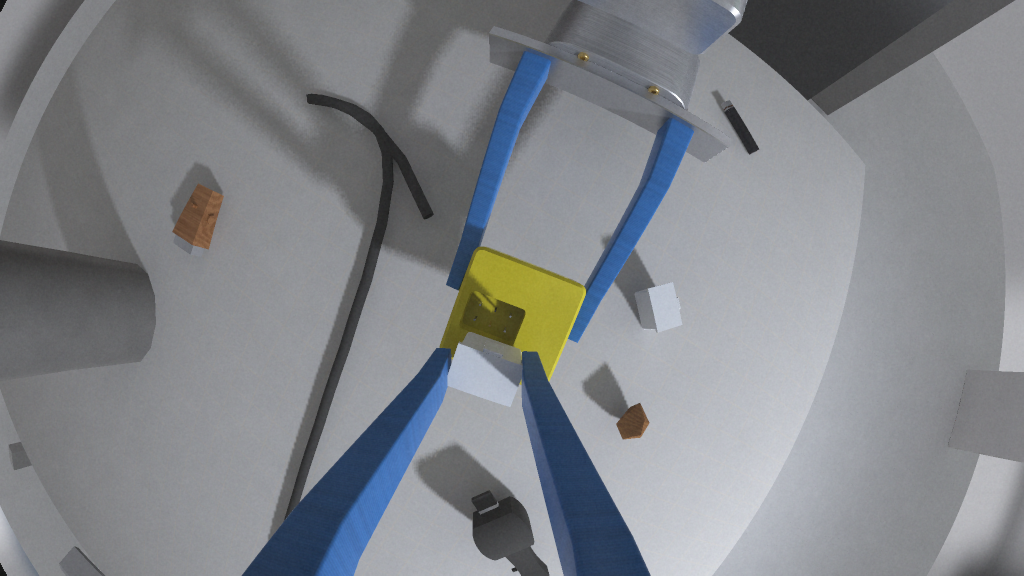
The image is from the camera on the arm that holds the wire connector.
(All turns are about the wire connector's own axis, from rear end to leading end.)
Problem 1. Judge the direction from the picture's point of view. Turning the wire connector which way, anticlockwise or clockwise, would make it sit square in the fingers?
Anticlockwise
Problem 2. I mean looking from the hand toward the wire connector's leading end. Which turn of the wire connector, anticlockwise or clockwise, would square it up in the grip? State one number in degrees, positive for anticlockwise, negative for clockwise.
+18
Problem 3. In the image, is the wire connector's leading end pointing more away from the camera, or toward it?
Away
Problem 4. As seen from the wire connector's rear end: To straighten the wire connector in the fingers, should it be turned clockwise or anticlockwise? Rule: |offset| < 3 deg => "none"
Anticlockwise
